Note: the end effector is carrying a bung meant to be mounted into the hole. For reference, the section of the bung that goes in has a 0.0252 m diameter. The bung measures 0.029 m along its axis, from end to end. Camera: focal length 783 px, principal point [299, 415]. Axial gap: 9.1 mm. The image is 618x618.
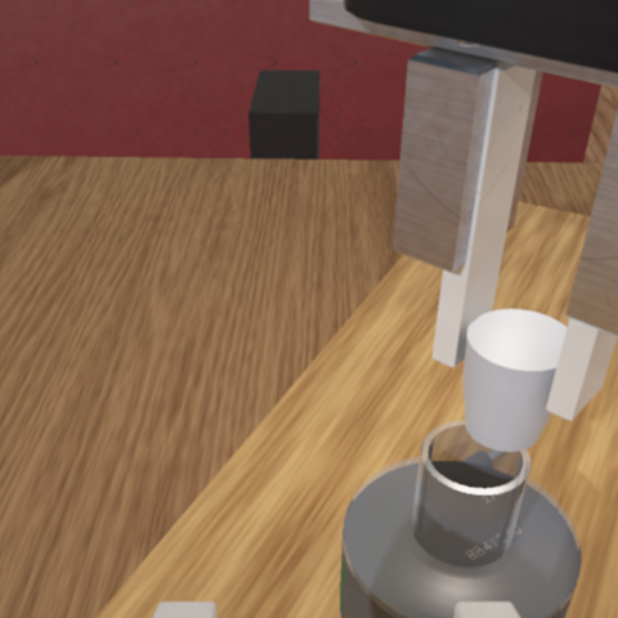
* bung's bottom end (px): [502, 426]
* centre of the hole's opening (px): [475, 455]
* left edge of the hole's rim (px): [429, 445]
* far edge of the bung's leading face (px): [506, 404]
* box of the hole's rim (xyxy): [428, 424, 522, 488]
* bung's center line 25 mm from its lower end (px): [518, 351]
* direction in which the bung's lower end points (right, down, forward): [0.00, 0.76, 0.65]
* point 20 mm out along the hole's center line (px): [486, 399]
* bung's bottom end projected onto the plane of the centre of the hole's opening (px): [497, 451]
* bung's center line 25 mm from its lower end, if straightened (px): [518, 351]
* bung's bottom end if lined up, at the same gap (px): [480, 430]
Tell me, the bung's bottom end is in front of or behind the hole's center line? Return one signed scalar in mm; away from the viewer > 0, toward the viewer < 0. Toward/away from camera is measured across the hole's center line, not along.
3.5
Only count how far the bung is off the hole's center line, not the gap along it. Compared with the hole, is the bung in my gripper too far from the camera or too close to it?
It's too far from the camera.
